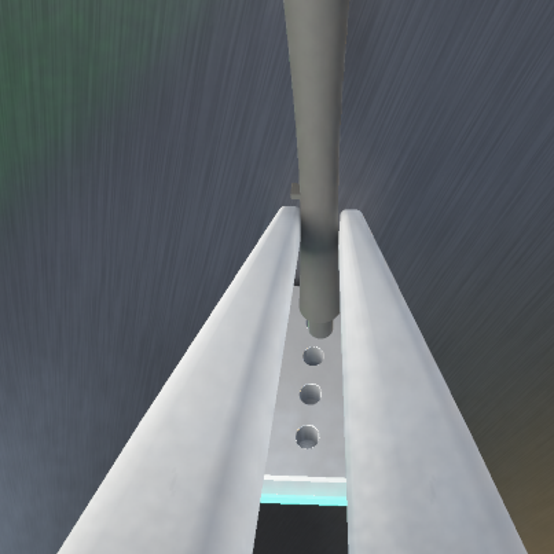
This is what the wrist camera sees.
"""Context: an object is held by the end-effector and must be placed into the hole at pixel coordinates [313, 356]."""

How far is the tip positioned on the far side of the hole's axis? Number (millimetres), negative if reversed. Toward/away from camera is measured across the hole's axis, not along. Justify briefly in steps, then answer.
Tip at (320,328), hole at (313,356)
Gap along the axis ≈ 46.9 mm
Pushed straight in, it lands at (316,420)
Its miss has a component of 64.1 px closer to the camera
Scale that way ≈ 3.0 px/mm
Offset = 64.1 / 3.0 = 21.4 mm
Answer: -21.4
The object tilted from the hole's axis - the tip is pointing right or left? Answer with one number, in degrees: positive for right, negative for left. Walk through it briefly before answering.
Tip at (320,328)
50 mm back along its center line: (318,168)
If it were straight, that would be at (327,168)
The difference has a component of 9.2 px left
At about 5.44 px/mm, that's 9.2 / 5.44 = 1.7 mm
Its back end leans asin(1.7 / 50) = 2° that way, so its tip points right
Answer: 2
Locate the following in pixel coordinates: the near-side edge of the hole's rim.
(312,365)
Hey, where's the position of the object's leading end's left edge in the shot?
(308,328)
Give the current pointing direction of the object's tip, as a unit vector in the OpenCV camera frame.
[-0.03, 0.77, 0.63]
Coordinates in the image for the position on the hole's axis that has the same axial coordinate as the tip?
(316,261)
